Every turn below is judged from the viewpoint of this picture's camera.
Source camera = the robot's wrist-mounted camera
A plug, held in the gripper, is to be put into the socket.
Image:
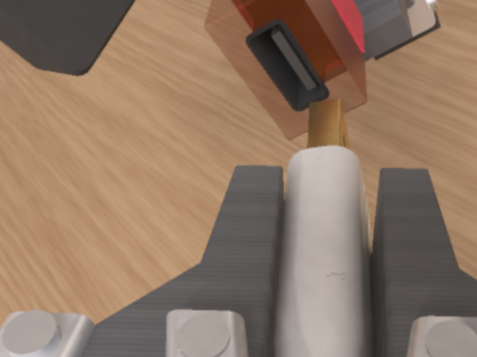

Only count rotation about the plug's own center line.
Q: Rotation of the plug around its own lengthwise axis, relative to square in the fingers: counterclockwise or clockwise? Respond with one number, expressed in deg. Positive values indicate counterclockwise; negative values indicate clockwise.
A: 11

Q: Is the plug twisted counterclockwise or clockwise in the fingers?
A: Counterclockwise
